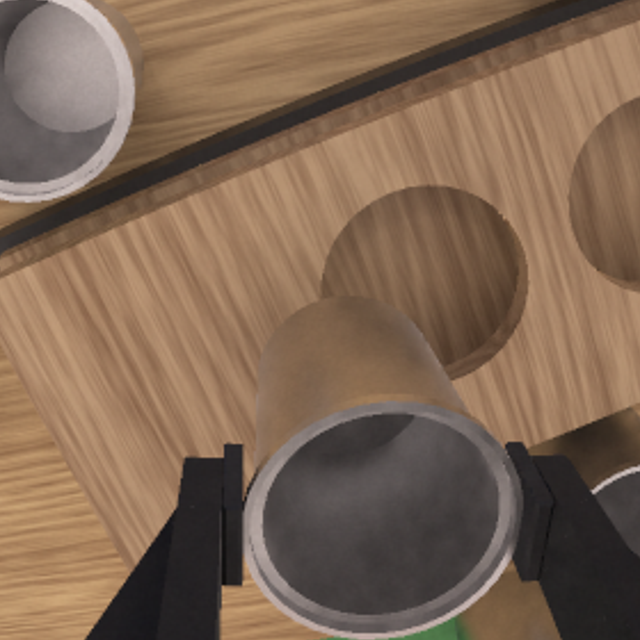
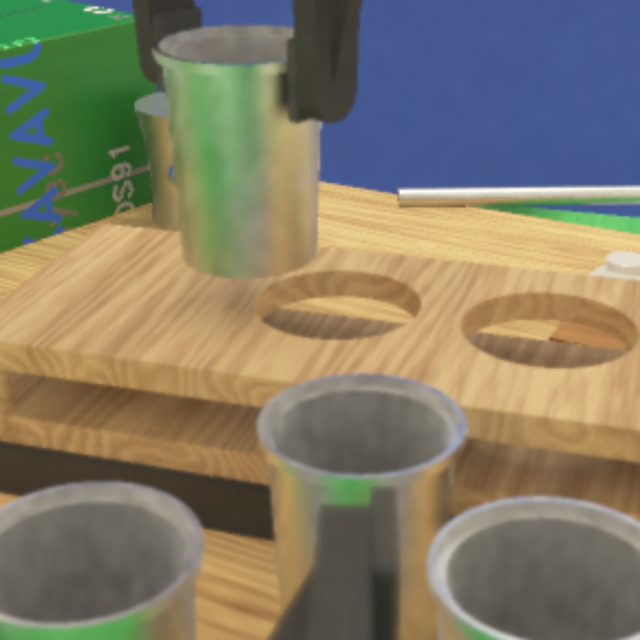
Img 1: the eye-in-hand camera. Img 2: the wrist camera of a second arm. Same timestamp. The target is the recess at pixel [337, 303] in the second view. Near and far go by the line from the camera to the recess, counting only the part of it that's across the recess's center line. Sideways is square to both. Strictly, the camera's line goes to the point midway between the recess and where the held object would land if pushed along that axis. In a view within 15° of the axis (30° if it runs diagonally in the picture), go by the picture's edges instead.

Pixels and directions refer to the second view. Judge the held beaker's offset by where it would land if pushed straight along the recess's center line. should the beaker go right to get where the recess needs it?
yes

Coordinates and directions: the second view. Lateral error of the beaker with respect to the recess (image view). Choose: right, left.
Left

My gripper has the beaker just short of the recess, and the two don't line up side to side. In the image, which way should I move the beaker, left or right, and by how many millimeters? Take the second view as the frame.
Right, 18 mm

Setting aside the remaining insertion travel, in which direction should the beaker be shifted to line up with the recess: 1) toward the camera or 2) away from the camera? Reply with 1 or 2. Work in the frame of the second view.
1

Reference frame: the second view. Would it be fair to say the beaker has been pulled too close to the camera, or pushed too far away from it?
pushed

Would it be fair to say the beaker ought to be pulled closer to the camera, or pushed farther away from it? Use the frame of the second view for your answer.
pulled
